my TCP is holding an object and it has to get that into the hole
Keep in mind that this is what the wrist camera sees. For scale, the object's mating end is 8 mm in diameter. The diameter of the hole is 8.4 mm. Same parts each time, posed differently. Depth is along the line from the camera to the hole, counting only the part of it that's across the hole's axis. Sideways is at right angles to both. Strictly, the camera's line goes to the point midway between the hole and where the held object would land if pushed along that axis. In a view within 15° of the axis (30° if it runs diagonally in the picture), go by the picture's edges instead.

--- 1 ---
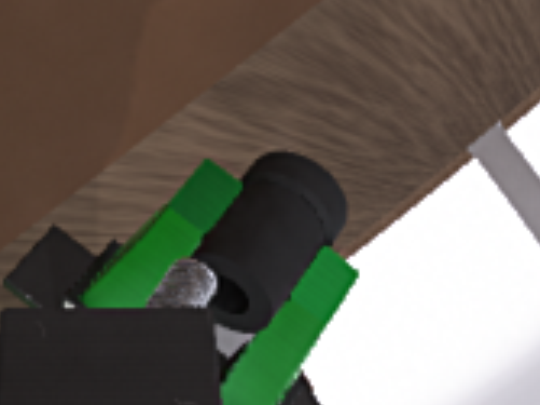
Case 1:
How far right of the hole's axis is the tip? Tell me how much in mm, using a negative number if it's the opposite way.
-5.7
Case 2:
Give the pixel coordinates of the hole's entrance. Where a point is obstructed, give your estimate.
[225, 294]

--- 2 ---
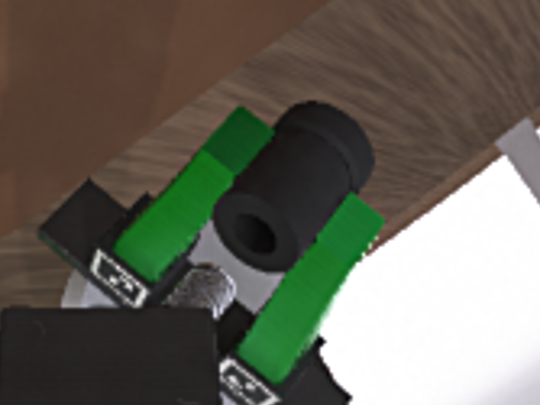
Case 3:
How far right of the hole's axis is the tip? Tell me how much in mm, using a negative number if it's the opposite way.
0.0
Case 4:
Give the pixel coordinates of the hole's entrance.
[254, 234]

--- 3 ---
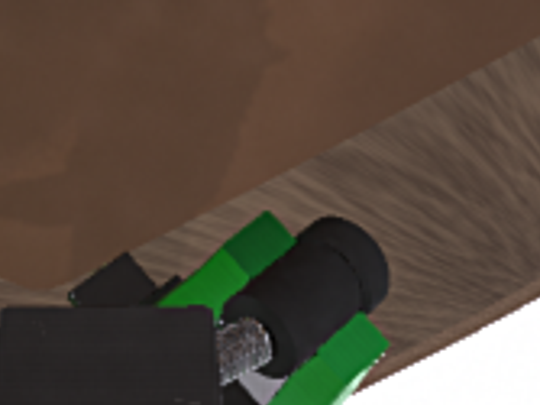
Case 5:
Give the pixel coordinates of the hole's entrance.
[257, 337]

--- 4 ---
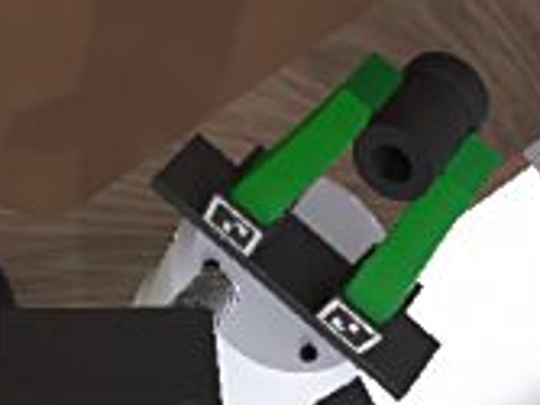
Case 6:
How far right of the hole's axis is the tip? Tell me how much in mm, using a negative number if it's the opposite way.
-8.6
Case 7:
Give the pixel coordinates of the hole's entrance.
[391, 164]

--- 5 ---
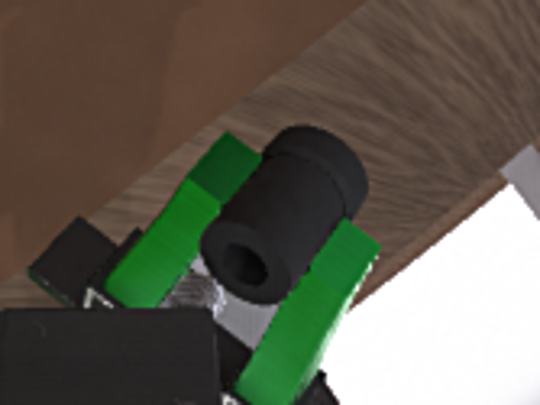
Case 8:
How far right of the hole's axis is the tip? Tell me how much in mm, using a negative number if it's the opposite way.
-2.2
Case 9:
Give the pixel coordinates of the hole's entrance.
[244, 265]

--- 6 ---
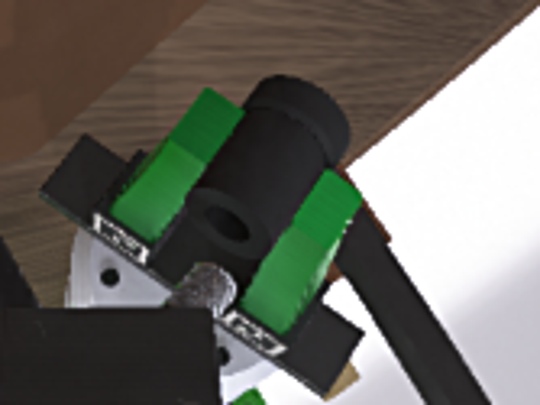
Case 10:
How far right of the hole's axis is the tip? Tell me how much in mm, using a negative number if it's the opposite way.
3.6
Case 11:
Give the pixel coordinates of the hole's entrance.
[227, 224]

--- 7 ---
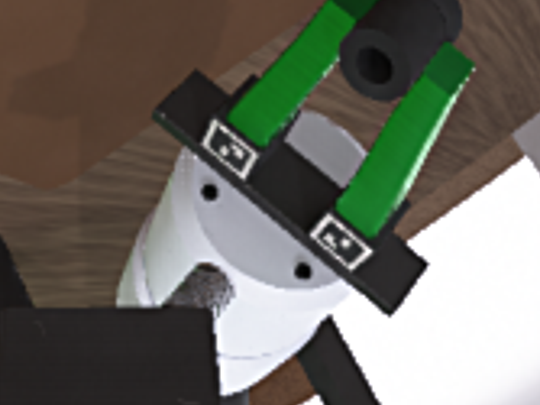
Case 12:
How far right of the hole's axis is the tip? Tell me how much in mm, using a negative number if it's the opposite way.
4.4
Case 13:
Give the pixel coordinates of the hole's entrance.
[374, 65]

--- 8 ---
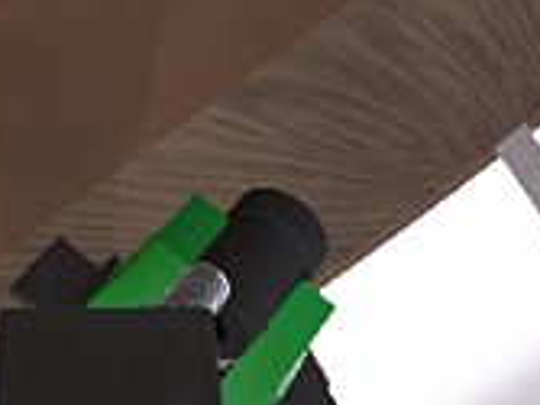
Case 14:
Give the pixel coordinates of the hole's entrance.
[206, 323]
